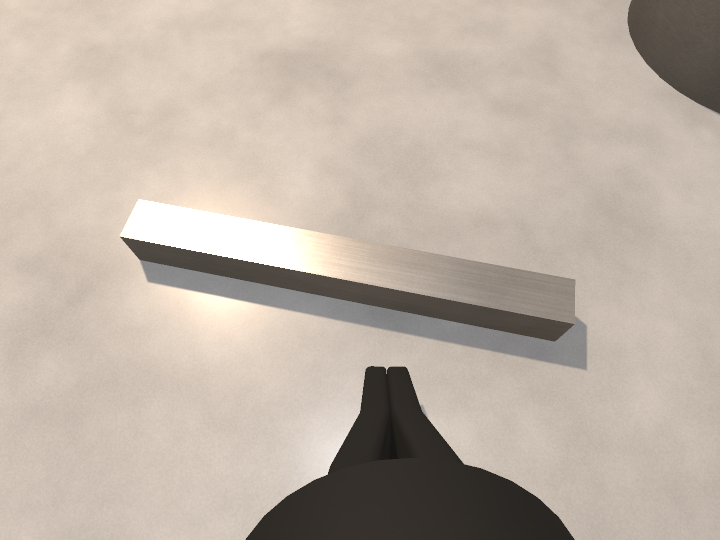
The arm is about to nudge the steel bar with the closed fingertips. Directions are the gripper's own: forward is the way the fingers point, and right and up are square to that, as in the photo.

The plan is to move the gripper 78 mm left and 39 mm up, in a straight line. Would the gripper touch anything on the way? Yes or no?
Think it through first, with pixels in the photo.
Path of the gripper's tip: (386, 394) to (166, 294)
Height above the table: 9 mm to 35 mm
Nothing is in the way.
Answer: No

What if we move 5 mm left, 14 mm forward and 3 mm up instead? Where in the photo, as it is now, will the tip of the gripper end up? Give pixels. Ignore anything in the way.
(370, 369)
